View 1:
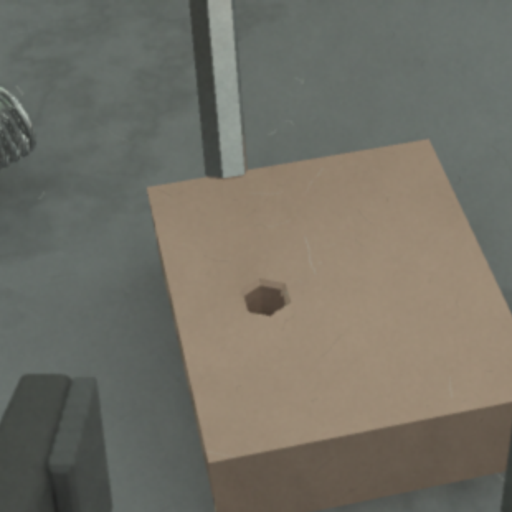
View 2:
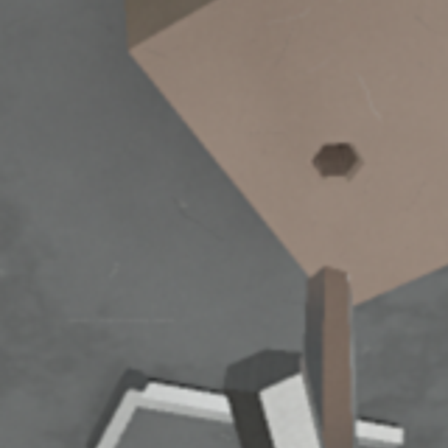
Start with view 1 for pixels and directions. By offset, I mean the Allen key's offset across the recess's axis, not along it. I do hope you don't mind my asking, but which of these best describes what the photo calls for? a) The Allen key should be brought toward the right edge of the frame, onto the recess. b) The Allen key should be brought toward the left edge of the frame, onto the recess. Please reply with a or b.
a
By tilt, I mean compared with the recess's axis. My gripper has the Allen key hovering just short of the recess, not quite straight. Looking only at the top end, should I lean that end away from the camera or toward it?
Toward the camera.
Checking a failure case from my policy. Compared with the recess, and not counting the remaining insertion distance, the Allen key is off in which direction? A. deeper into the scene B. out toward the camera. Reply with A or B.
A
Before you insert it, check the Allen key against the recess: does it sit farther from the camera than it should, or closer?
Farther
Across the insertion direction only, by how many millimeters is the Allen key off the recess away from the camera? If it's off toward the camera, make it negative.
+2.1 mm
